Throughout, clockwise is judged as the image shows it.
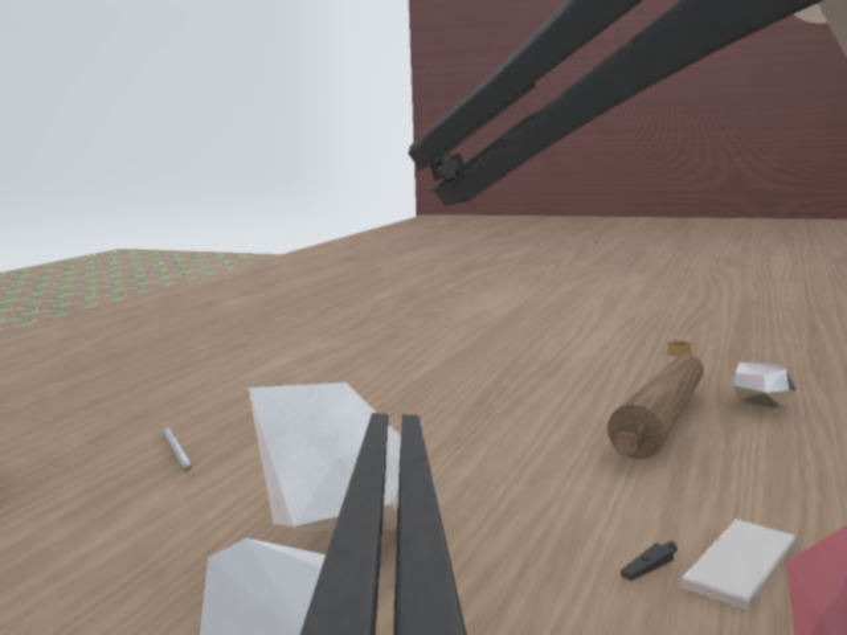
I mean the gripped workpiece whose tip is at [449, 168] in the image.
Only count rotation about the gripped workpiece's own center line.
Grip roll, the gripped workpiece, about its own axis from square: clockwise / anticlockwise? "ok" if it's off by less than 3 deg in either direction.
clockwise
